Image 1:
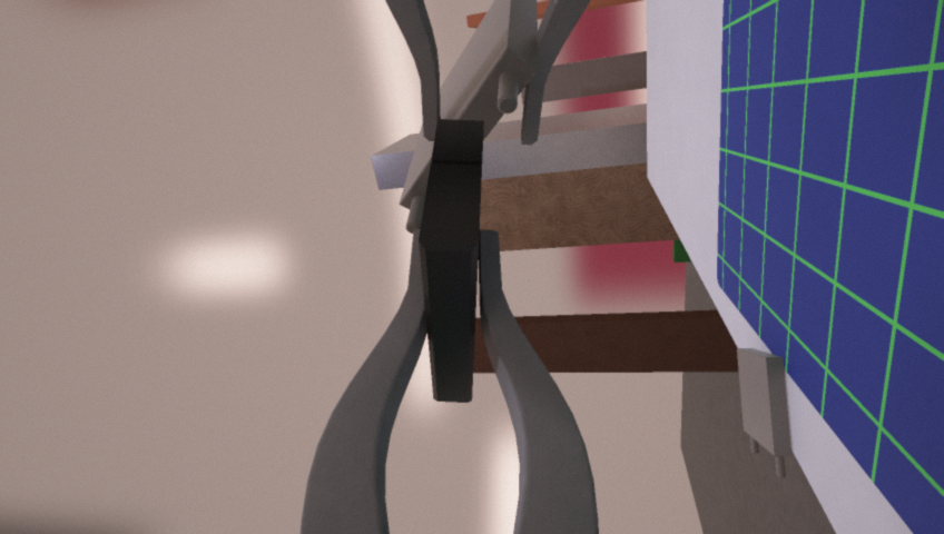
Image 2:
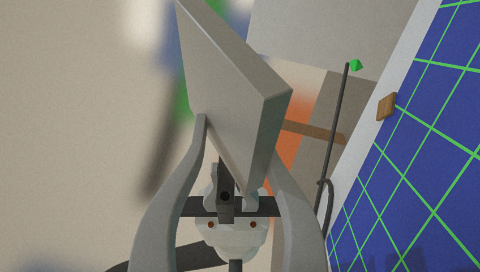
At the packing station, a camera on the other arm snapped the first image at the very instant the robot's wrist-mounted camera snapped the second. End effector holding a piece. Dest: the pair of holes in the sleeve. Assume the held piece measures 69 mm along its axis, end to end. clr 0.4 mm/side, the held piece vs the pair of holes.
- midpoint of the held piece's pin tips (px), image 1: [454, 175]
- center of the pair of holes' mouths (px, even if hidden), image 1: [460, 218]
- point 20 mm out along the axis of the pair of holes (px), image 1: [464, 168]
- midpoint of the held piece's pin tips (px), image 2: [222, 157]
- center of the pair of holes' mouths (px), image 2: [226, 157]
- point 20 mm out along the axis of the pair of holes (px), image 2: [226, 137]
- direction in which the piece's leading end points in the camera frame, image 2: [-0.07, 0.60, 0.80]
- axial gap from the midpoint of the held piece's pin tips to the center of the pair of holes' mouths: 9.4 mm
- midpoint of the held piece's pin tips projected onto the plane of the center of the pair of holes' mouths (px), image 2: [222, 166]
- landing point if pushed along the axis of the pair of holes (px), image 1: [451, 200]
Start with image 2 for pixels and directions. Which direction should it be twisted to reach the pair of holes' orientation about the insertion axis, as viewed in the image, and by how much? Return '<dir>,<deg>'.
clockwise,31
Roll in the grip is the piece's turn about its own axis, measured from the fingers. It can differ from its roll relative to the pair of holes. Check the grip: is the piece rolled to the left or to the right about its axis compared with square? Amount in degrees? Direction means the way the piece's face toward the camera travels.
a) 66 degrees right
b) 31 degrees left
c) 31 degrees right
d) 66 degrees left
c
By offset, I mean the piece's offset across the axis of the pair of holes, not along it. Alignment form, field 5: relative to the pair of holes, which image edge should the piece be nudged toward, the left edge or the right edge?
Right edge
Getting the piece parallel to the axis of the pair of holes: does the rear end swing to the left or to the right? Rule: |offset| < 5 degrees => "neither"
neither
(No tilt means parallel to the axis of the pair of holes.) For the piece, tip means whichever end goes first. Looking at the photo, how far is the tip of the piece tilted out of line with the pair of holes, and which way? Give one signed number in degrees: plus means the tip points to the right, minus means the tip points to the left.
-3°
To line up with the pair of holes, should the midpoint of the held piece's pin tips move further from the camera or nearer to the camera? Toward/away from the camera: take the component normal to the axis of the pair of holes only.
further
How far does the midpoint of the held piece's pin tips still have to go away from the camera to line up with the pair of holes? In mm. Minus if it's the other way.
5.4
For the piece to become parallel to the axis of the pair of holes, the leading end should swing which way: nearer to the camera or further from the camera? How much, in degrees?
further, 1 degree
